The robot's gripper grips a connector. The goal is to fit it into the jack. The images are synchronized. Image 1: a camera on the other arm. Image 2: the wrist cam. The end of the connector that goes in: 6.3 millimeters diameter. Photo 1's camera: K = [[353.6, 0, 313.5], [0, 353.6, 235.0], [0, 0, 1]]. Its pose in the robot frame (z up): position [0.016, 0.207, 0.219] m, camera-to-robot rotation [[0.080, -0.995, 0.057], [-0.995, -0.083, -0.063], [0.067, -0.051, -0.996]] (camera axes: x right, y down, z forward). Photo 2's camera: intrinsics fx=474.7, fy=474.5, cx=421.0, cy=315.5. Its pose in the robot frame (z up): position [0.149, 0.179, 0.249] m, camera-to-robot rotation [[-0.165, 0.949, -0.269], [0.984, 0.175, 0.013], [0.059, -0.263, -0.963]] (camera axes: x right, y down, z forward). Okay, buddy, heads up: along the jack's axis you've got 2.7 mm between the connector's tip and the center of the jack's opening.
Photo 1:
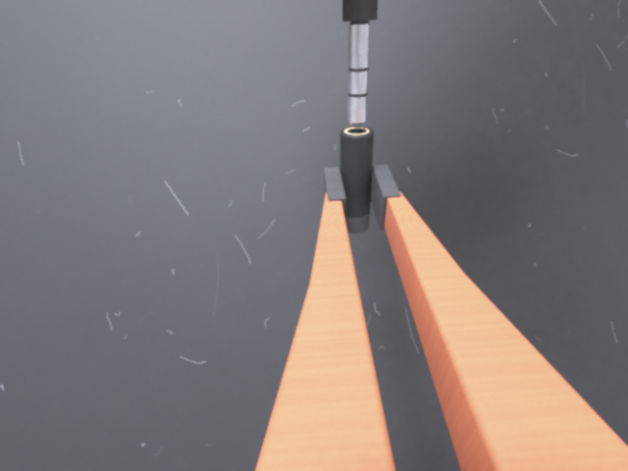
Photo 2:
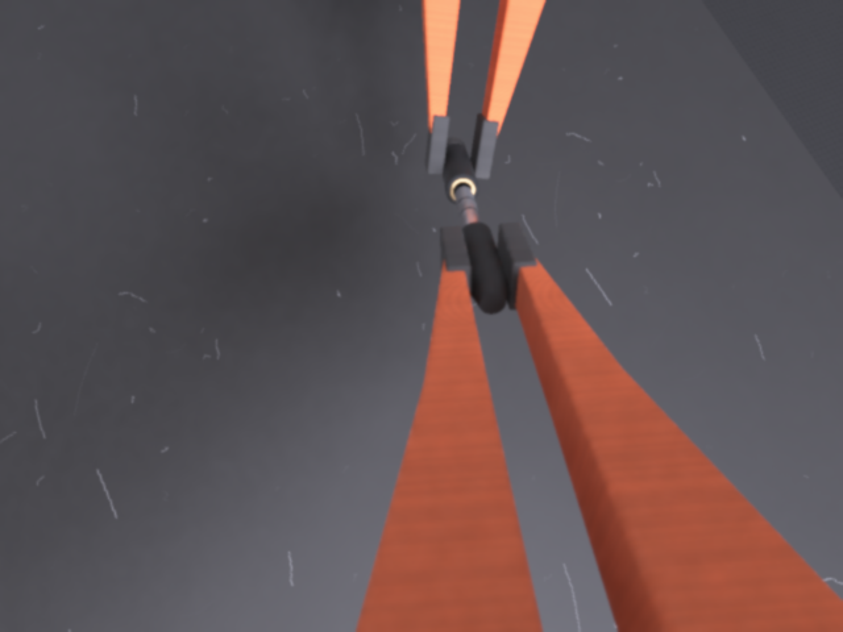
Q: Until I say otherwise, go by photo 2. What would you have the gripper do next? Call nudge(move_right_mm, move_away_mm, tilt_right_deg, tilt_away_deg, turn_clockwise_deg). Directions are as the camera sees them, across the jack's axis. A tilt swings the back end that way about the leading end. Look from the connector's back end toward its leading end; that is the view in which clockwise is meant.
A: nudge(0.0, 0.0, 0, 0, 0)
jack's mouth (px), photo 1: [356, 131]
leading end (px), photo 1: [357, 123]
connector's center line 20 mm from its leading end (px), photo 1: [358, 58]
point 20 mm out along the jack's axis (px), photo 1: [358, 67]
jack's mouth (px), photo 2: [462, 190]
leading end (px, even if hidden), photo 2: [463, 193]
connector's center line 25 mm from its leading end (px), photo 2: [472, 228]
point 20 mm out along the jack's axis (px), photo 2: [469, 217]
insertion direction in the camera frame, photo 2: [-0.05, -0.63, 0.78]
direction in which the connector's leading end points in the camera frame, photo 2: [-0.05, -0.63, 0.78]
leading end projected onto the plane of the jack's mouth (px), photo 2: [462, 190]
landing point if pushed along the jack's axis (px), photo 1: [356, 131]
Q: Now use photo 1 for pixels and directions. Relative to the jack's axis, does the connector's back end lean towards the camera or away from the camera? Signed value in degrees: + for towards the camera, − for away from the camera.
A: 0
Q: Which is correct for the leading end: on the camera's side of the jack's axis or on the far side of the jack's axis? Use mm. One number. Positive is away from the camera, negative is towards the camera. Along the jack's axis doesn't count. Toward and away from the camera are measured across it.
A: 0.0
